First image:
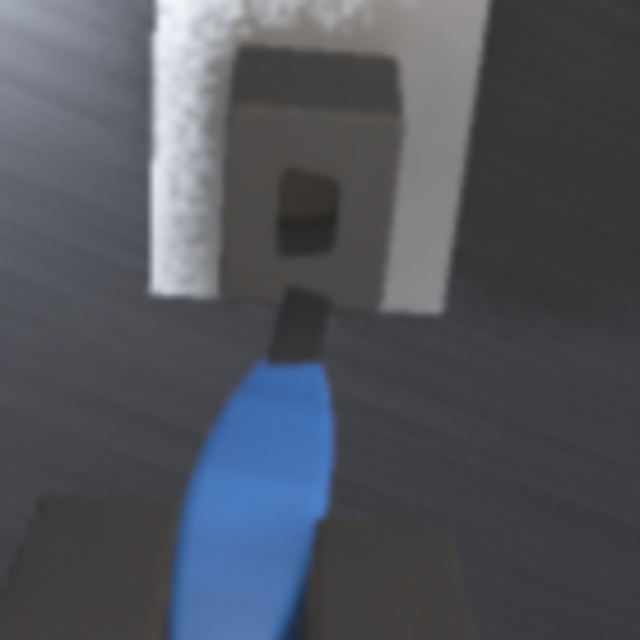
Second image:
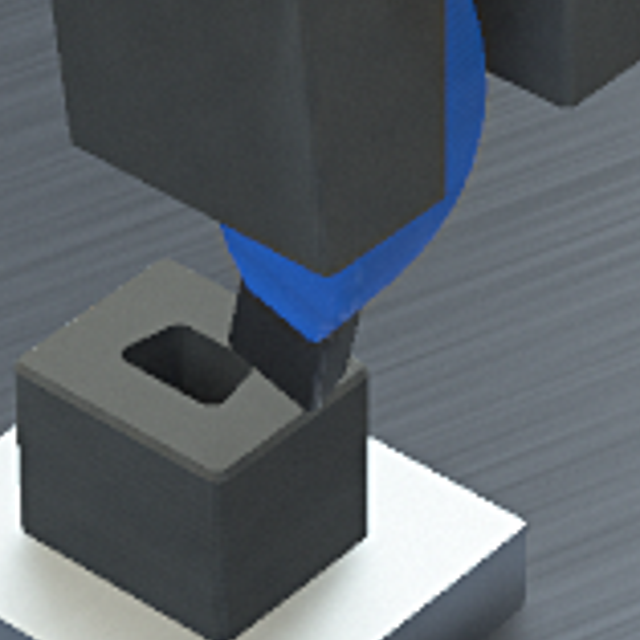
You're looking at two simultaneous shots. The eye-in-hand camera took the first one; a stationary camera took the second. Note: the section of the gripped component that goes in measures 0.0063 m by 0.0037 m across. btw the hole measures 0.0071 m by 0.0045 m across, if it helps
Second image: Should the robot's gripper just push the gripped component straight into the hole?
No. Tilt the gripped component's tail end 7 degrees left and 18 degrees away from the camera, pivoting on its leading end. Move the gripped component 5 mm left and 4 mm away from the camera. Then slide it straight in.

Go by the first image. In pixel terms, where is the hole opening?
[307, 215]

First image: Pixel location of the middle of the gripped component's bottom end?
[308, 317]

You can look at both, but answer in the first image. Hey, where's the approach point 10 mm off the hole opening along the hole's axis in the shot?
[305, 280]

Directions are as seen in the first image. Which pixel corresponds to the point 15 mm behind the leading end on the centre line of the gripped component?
[269, 473]

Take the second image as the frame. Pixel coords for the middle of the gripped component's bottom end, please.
[290, 360]

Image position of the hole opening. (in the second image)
[191, 362]

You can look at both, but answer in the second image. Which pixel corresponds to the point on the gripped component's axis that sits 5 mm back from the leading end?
[302, 308]

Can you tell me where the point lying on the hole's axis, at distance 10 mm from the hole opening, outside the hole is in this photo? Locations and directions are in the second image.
[187, 215]

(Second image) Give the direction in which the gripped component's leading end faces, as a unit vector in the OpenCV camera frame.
[-0.14, 0.56, 0.82]

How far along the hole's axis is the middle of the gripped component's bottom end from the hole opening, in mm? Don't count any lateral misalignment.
3 mm

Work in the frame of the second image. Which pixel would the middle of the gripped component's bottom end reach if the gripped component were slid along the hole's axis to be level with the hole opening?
[290, 407]

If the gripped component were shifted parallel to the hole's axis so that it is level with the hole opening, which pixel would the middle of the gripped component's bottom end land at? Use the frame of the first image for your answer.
[308, 296]
